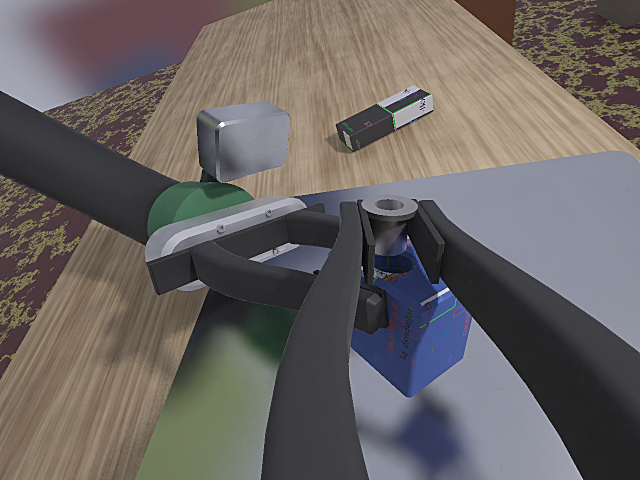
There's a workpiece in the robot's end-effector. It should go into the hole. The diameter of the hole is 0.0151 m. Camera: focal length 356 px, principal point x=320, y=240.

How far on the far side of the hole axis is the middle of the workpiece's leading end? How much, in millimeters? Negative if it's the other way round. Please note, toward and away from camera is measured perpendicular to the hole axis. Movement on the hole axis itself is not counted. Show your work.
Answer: Leading end at x=386, y=246, hole at x=392, y=260
Gap along the axis ≈ 5.2 mm
Pushed straight in, it lands at x=385, y=258
Its miss has a component of 1.2 px farther from the camera
Scale that way ≈ 1.35 px/mm
Offset = 1.2 / 1.35 = 0.9 mm
Answer: 0.9
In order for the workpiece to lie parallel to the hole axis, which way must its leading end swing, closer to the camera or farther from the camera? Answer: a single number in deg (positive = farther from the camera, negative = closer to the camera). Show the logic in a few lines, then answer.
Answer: If it were straight, the workpiece would be seen about 61° from end-on
It's seen about 61° from end-on
Its back end leans 61 - 61 = 0°
Answer: 0
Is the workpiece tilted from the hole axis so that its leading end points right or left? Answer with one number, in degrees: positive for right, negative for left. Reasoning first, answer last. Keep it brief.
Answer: Leading end at x=386, y=246
10 mm back along its center line: x=388, y=221
If it were straight, that would be at x=388, y=221
The difference has a component of 0.1 px left
At about 2.83 px/mm, that's 0.1 / 2.83 = 0.0 mm
Its back end leans asin(0.0 / 10) = 0° that way
Answer: 0
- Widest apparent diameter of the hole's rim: 41 px
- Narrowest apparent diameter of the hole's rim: 21 px
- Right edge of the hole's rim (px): x=413, y=261
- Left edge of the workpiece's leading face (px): x=367, y=244
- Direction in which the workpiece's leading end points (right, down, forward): [0.03, 0.88, 0.47]
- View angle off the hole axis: 59 deg
